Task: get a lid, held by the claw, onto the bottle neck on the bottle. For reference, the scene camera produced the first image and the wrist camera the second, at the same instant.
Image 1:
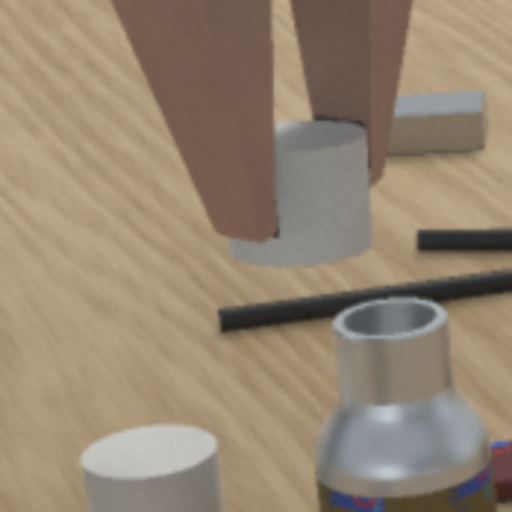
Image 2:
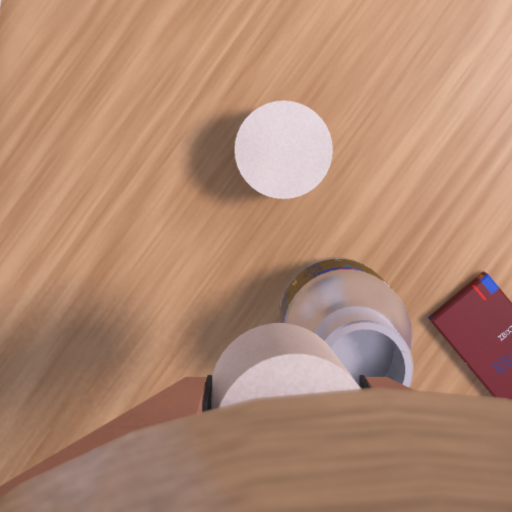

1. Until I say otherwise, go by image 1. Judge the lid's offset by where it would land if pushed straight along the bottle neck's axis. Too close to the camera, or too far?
Too close.

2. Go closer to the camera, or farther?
Farther.

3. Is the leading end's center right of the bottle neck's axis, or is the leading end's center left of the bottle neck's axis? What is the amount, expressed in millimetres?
15.9 mm left

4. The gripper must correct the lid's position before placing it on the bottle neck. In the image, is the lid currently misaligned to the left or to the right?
To the left

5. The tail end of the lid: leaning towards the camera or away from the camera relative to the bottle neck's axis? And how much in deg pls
5° away

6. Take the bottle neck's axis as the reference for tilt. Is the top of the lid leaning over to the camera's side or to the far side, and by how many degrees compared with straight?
To the far side, 5 degrees.
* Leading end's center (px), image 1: (301, 248)
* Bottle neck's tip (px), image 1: (389, 318)
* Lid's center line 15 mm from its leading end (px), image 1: (296, 175)
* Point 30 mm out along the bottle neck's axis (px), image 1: (375, 179)
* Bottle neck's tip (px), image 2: (365, 369)
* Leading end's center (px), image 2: (277, 391)
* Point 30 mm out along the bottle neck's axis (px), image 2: (391, 420)
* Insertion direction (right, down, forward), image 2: [0.00, 0.00, 1.00]
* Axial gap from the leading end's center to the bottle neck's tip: 22.2 mm
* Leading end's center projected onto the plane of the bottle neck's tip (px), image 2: (274, 357)
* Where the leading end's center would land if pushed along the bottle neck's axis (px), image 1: (313, 353)
